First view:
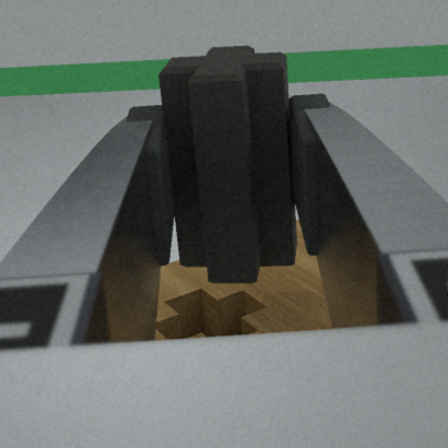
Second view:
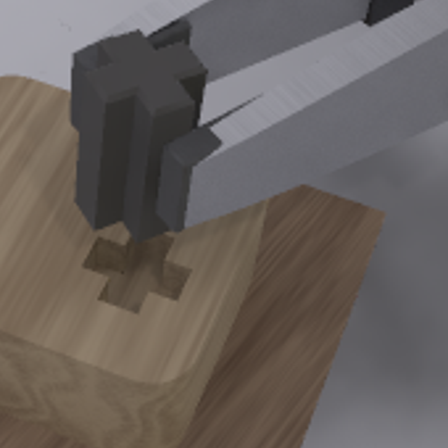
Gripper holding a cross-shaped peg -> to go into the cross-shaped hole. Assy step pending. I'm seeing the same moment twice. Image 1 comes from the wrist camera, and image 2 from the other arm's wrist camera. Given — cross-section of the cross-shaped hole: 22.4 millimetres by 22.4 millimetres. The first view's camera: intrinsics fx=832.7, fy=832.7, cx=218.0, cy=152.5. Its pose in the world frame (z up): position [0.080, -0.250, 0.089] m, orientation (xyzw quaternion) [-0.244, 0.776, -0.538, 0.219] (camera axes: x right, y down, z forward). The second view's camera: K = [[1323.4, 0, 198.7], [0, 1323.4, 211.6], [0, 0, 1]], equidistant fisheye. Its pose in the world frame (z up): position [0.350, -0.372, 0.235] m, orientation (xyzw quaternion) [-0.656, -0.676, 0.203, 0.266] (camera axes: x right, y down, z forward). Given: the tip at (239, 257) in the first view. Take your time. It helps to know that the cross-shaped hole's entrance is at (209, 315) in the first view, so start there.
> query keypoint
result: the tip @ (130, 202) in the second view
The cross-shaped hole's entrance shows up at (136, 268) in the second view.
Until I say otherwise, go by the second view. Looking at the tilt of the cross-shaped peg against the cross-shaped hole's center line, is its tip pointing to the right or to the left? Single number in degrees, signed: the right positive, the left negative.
-1

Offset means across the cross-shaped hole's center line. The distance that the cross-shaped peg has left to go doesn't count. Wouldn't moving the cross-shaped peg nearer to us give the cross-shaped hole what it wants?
Yes

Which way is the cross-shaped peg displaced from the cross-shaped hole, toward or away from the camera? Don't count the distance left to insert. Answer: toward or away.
away

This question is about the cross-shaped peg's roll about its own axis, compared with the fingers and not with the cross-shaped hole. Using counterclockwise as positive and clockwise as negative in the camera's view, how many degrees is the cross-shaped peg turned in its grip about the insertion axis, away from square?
-9°

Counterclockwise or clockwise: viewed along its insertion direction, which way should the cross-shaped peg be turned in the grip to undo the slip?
It should be turned counterclockwise in the grip.
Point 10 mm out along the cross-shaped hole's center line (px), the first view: (205, 271)
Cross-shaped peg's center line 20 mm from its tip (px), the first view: (231, 163)
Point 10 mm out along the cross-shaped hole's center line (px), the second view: (139, 240)
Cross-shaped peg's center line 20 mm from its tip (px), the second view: (137, 138)
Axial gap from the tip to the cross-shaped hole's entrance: 14 mm
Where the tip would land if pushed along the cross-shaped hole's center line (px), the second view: (126, 241)
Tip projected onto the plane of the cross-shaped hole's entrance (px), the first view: (244, 319)

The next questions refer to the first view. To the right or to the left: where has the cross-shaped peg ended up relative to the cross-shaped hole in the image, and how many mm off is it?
To the right, 7 mm

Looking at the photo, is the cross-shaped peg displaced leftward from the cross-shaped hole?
No
